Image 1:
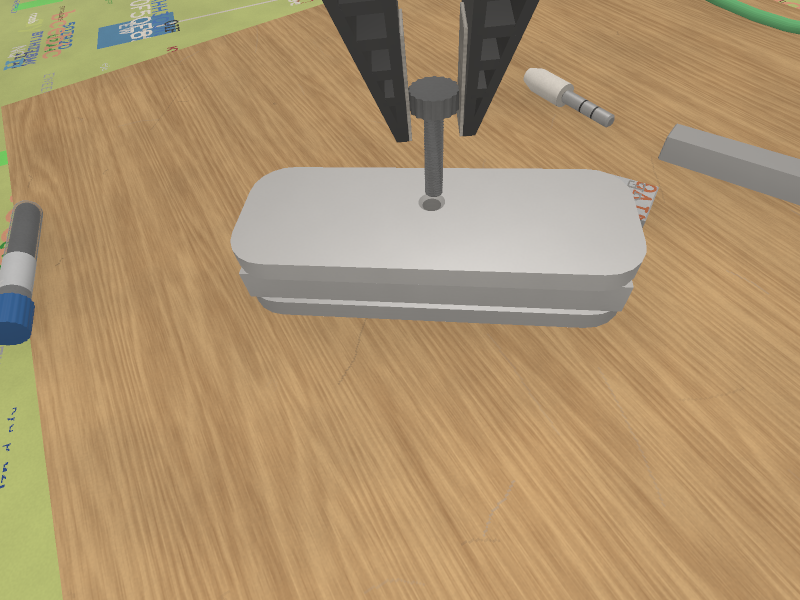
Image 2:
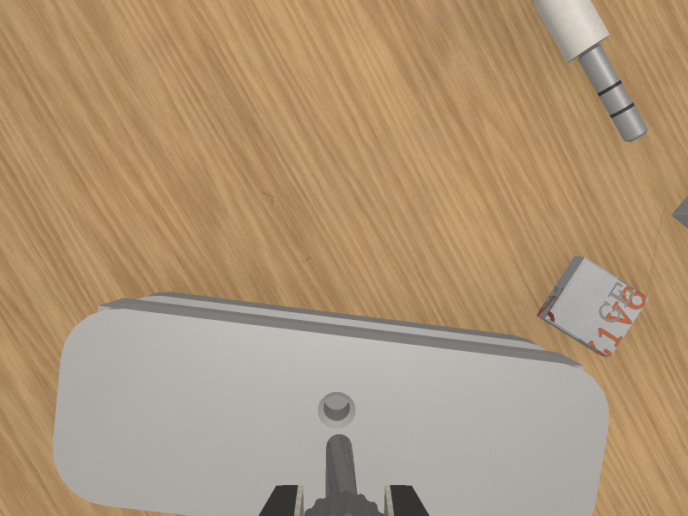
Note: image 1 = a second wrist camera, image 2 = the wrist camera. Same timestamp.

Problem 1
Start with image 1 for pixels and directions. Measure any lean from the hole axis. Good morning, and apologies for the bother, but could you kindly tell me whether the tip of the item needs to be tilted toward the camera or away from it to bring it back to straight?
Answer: Away

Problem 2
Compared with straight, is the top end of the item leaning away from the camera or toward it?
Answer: Away

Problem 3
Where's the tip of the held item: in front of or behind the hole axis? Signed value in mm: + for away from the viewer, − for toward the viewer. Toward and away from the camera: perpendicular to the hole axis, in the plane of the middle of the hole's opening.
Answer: -4.7

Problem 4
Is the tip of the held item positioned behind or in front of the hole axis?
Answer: In front

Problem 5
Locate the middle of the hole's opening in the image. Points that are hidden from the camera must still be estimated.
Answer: [431, 201]

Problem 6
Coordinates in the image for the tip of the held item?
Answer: [433, 192]

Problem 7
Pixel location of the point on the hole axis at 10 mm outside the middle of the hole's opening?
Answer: [431, 179]

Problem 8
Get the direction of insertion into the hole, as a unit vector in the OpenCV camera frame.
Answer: [0.07, 0.60, 0.80]

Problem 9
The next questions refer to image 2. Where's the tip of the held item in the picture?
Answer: [339, 446]

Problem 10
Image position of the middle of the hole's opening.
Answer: [336, 410]

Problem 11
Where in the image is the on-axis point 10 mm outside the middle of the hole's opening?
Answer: [336, 429]

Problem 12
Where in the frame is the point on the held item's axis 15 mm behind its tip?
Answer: [340, 482]

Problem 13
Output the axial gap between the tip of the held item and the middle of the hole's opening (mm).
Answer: 8.5 mm

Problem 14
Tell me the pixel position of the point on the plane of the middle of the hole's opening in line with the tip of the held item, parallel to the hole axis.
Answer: [338, 428]

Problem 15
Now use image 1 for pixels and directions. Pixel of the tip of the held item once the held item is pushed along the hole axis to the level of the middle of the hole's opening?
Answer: [434, 210]

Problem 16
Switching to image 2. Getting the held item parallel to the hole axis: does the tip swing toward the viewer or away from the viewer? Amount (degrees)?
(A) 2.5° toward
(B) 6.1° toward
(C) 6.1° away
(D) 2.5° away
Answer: A

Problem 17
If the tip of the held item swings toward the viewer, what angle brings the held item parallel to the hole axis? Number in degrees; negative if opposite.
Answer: 2.5
